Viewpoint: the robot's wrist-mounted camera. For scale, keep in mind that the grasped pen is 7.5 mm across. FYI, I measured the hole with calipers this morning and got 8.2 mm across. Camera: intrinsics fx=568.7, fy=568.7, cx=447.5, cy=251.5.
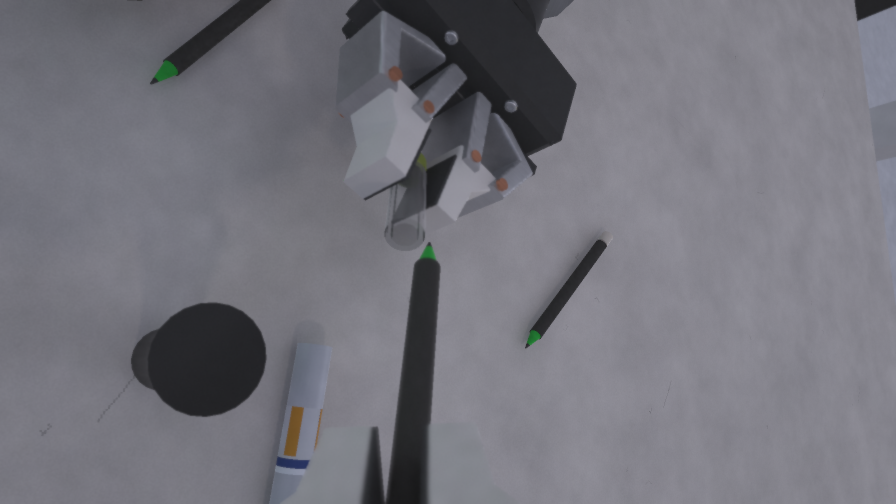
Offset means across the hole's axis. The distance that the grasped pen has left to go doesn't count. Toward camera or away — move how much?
2.1 mm toward the camera.

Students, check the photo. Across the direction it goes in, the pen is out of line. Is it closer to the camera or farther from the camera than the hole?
Farther

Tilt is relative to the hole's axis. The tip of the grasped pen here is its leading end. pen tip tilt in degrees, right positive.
3

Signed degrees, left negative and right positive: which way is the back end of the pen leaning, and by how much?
-3°

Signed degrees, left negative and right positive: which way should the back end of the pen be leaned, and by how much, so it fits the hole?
+3°

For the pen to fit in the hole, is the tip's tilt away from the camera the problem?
No

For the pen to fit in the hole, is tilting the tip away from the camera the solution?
Yes

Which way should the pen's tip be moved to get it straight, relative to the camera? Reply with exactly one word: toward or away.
away

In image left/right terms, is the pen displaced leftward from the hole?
No
